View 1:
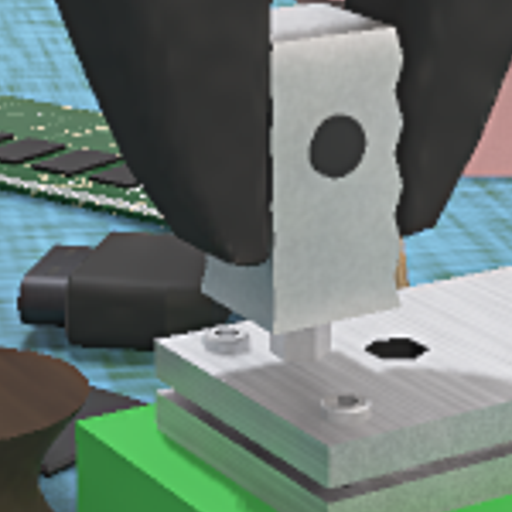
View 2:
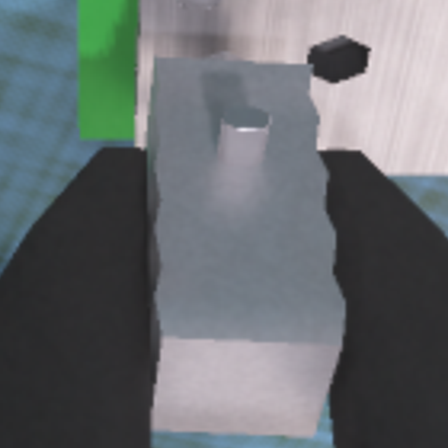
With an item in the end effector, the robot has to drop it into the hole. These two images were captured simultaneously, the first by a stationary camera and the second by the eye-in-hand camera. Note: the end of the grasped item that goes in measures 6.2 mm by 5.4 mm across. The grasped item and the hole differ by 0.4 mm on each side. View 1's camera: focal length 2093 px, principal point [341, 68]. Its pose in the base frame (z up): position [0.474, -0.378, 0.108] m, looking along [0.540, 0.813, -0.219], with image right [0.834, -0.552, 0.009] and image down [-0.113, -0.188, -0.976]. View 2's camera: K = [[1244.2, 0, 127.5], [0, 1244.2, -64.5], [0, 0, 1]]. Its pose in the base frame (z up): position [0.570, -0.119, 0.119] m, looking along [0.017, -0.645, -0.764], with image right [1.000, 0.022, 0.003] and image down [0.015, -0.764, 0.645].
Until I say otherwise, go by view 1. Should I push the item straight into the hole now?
Not yet. Turn the item 2° counterclockwise, as seen from its rear end. Move the item 9.9 mm right and 6.4 mm farther from the camera. Then push it straight in.
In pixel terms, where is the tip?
[300, 352]
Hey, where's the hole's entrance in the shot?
[396, 349]
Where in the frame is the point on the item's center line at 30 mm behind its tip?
[298, 63]
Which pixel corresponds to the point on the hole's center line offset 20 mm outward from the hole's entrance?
[399, 163]
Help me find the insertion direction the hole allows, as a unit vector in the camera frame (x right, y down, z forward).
[-0.01, 0.98, 0.22]
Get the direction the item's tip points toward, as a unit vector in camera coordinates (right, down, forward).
[0.00, 0.97, 0.23]
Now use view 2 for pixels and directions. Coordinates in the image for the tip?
[222, 71]
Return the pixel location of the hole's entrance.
[337, 60]
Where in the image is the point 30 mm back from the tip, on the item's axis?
[238, 342]
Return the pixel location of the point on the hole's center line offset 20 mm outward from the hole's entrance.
[367, 223]
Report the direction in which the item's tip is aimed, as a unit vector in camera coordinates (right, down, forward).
[0.01, -0.65, 0.76]
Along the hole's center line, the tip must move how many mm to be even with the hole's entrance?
1.9 mm
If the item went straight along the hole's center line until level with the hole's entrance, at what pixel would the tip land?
[221, 57]
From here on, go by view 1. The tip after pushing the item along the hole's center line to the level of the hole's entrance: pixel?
[300, 370]
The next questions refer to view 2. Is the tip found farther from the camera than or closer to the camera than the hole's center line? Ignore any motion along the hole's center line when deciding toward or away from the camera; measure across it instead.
closer
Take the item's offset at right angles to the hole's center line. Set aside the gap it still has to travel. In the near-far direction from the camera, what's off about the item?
It's too near the camera.
